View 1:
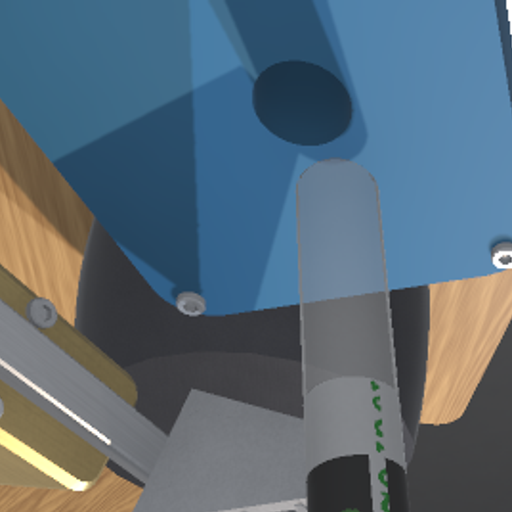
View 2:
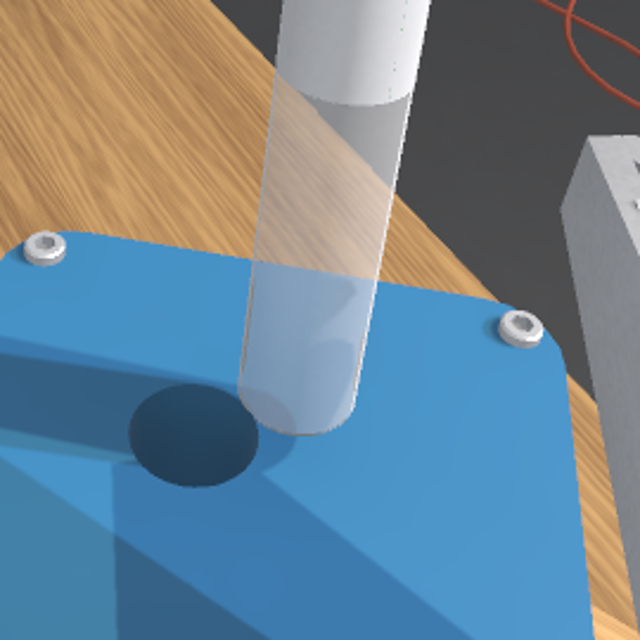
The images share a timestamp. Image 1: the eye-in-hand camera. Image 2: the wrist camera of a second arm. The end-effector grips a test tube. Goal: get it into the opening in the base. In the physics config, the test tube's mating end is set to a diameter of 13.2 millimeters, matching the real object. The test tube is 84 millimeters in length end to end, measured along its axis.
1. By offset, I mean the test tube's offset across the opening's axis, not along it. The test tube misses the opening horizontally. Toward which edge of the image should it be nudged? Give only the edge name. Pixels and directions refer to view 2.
left
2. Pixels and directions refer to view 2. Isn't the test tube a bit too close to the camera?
No
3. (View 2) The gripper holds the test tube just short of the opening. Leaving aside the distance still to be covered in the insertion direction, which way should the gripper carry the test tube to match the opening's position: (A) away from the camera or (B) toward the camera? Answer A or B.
B
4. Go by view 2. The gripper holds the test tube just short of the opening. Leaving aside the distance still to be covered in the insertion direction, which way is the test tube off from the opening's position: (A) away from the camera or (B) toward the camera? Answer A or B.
A
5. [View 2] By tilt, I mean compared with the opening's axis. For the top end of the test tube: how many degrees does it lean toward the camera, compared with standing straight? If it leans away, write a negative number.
-5°
